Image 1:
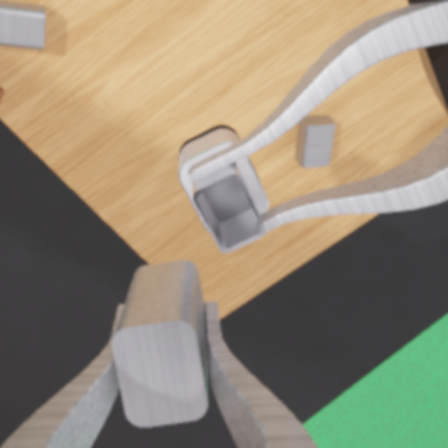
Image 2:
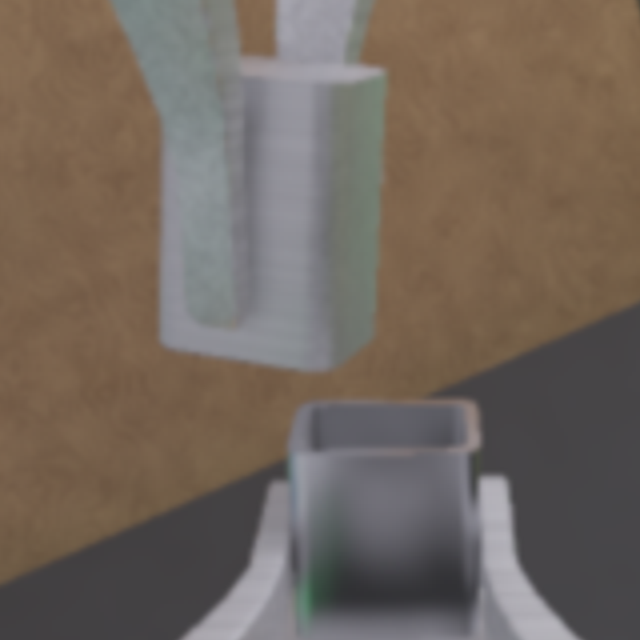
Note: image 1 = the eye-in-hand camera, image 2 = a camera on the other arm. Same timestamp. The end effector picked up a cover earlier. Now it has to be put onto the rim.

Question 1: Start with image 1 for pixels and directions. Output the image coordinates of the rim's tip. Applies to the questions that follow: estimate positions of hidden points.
(229, 214)
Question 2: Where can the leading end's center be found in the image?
(171, 302)
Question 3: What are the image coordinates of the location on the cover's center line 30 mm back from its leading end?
(161, 365)
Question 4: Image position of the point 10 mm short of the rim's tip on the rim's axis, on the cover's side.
(233, 228)
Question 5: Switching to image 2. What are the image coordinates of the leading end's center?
(268, 339)
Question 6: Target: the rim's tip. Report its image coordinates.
(385, 426)
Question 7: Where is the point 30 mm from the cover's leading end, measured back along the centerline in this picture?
(275, 97)
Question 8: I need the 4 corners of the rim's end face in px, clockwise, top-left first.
(299, 402), (476, 399), (480, 451), (285, 455)
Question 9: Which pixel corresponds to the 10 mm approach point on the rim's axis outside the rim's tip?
(383, 335)
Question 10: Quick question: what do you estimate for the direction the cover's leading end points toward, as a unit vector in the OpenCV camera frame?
[-0.06, 0.97, 0.22]
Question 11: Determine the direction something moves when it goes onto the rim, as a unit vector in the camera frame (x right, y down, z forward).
[0.01, 0.97, 0.24]
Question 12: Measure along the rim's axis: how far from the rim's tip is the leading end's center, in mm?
1.0 mm
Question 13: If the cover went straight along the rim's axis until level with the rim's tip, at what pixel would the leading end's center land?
(269, 347)
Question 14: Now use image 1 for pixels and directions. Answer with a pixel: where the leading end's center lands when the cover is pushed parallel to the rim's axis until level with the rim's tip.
(171, 300)
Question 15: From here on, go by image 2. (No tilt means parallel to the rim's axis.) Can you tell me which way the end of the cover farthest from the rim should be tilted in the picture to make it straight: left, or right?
Left
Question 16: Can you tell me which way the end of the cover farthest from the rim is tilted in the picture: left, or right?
Right
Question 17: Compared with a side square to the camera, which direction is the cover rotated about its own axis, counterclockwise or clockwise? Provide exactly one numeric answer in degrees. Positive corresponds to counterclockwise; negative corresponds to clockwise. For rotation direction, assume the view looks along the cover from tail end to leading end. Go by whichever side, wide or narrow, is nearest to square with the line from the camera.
-24.2
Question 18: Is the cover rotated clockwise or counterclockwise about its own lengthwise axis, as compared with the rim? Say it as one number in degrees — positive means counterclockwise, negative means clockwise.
-17.7
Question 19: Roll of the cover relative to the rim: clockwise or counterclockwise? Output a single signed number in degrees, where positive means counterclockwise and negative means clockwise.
-17.7
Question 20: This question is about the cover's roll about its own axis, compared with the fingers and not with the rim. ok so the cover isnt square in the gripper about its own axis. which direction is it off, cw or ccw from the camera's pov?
ccw
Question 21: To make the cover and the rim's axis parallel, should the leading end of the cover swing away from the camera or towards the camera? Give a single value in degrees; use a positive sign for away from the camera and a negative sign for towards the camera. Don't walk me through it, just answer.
0.3
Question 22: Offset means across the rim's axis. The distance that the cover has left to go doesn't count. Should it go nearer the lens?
Yes
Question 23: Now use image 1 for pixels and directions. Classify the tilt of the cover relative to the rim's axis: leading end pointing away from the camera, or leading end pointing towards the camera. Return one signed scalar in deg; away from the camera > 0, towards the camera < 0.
3.3
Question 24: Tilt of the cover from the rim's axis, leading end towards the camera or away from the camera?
Away
